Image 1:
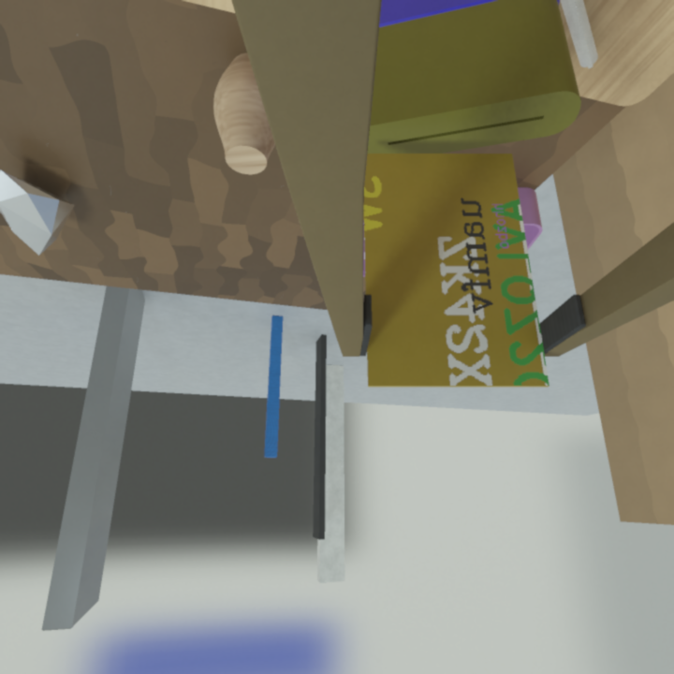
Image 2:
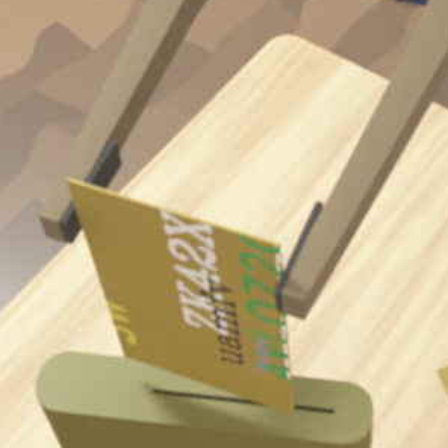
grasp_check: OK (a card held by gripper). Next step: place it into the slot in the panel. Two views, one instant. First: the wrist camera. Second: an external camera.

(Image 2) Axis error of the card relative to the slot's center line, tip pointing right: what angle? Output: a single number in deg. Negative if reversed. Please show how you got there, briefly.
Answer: Tip at (207, 383)
50 mm back along its center line: (188, 293)
If it were straight, that would be at (188, 293)
The difference has a component of 0.0 px left
At about 3.96 px/mm, that's 0.0 / 3.96 = 0.0 mm
Its back end leans asin(0.0 / 50) = 0° that way
Answer: 0
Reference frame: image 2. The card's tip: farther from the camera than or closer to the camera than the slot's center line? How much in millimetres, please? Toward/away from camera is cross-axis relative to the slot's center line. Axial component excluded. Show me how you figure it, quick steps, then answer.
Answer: Image 2: tip at (207, 383), slot at (242, 401)
Image 1: tip at (437, 153), slot at (463, 131)
Let g be the gap along the axis, d the offset away from image 2's camera, and s the offset to the right in image 2
s ≈ -9.2 mm
In image 2 it looks 6.6 mm out along the axis: 0.45 g + 0.89 d + 0.03 s = 6.6
In image 1 it looks 5.4 mm out along the axis: 0.74 g - 0.65 d - 0.16 s = 5.4
Solving: g = 8.4 mm, d = 3.5 mm
Answer: 3.5 mm farther
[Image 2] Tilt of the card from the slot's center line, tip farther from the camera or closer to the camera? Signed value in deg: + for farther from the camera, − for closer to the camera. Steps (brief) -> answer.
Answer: If it were straight, the card would be seen about 28° from end-on
It's seen about 28° from end-on
Its back end leans 28 - 28 = 0°
Answer: 0
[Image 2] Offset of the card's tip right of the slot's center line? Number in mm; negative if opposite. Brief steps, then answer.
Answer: Tip at (207, 383), slot at (242, 401)
Gap along the axis ≈ 8.4 mm
Pushed straight in, it lands at (210, 397)
Its miss has a component of 31.3 px left
Scale that way ≈ 3.39 px/mm
Offset = 31.3 / 3.39 = 9.2 mm
Answer: -9.2
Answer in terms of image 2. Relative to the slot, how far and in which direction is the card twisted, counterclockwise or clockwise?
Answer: It's twisted 13° clockwise.
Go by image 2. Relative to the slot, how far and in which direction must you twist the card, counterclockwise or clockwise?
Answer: Twist it 13° counterclockwise.
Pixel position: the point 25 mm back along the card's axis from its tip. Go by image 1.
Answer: (442, 212)
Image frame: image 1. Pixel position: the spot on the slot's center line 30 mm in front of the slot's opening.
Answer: (471, 200)
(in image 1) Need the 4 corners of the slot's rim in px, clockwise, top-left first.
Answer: (390, 142), (541, 116), (540, 119), (390, 144)
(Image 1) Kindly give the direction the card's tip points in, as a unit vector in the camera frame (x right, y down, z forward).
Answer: [0.00, -0.94, 0.33]
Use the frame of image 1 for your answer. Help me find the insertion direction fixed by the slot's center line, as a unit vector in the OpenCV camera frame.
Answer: [0.00, -0.94, 0.33]
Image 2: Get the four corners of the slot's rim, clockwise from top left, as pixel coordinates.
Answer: (156, 389), (331, 408), (331, 413), (154, 393)
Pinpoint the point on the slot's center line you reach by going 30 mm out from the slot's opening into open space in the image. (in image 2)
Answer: (234, 352)
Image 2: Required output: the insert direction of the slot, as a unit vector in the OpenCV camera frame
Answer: [0.02, 0.61, 0.79]
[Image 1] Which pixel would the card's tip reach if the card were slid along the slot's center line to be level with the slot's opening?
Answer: (435, 135)
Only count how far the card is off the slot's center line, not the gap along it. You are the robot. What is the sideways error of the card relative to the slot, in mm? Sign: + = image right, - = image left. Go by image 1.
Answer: -9.8 mm
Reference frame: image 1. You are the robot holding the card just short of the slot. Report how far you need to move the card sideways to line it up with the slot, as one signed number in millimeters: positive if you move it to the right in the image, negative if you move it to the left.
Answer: +9.8 mm
